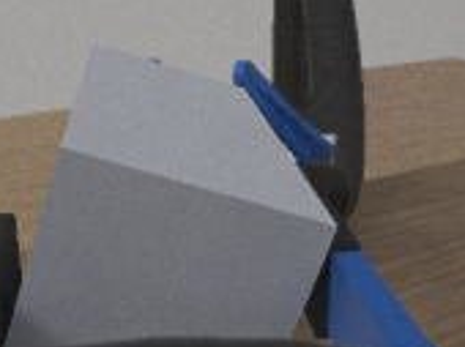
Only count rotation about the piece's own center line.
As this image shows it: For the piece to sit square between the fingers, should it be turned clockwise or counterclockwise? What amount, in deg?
20 degrees counterclockwise

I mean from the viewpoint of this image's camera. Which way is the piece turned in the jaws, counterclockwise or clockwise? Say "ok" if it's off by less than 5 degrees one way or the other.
Clockwise
